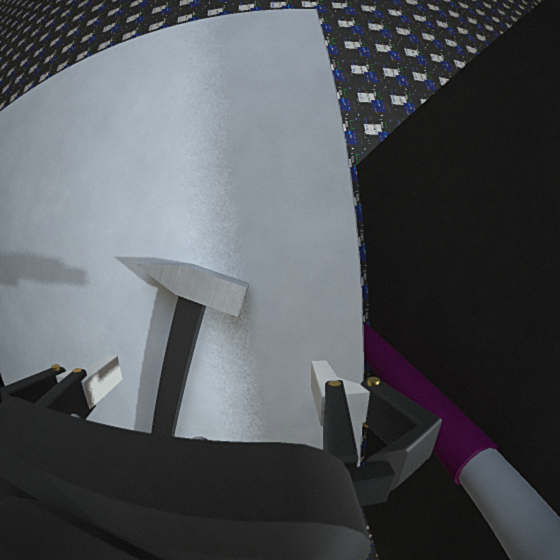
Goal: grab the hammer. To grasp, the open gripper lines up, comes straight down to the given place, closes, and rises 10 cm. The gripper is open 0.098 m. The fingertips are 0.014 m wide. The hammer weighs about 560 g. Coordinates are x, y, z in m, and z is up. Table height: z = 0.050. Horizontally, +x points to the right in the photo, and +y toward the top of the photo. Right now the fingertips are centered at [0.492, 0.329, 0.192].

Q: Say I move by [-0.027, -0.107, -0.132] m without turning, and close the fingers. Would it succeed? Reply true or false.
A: false

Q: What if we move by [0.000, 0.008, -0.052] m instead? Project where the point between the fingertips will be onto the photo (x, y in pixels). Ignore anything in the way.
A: [225, 326]

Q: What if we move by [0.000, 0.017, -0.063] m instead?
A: [227, 310]

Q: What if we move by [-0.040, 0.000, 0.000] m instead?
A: [133, 368]

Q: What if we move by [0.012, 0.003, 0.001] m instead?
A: [232, 370]
